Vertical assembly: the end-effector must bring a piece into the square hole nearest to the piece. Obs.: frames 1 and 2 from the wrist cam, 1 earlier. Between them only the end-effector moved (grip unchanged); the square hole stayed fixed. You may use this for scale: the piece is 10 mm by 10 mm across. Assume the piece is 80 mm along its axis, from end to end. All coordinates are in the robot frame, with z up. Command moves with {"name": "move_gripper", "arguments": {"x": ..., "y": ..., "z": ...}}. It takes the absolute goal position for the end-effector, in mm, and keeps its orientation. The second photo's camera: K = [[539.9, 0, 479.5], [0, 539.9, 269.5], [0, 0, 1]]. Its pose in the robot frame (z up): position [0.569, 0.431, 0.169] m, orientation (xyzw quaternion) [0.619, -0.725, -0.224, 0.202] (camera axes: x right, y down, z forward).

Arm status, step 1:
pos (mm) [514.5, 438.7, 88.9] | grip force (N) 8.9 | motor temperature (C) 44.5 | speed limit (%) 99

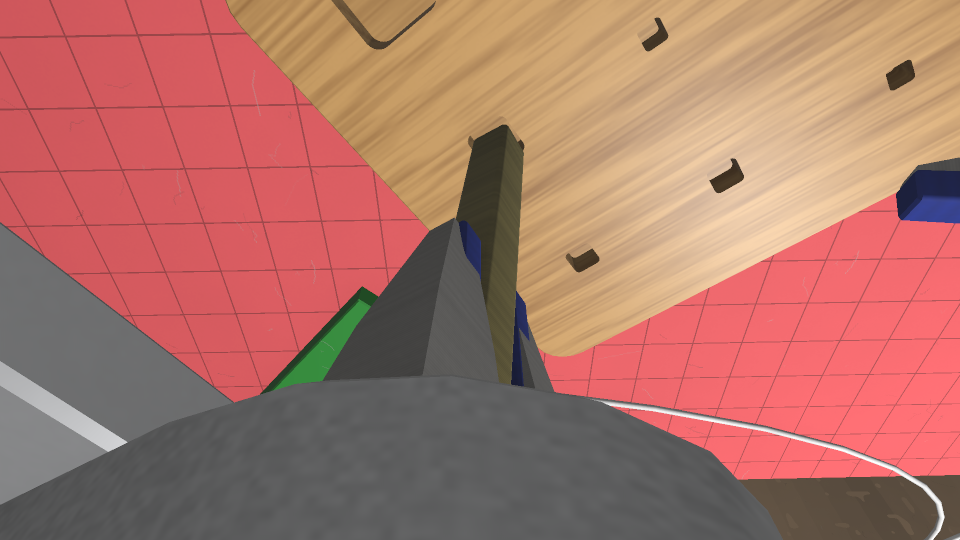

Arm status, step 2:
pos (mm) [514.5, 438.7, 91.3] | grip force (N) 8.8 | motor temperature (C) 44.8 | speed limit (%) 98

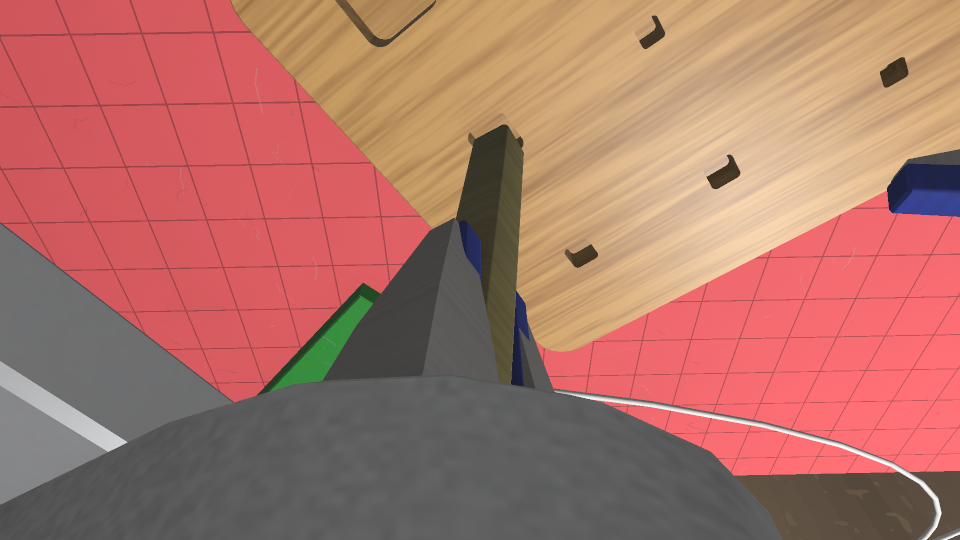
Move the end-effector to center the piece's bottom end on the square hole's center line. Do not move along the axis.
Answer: {"name": "move_gripper", "arguments": {"x": 515.4, "y": 439.2, "z": 91.3}}

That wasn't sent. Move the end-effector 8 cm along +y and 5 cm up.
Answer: {"name": "move_gripper", "arguments": {"x": 514.5, "y": 518.7, "z": 141.3}}
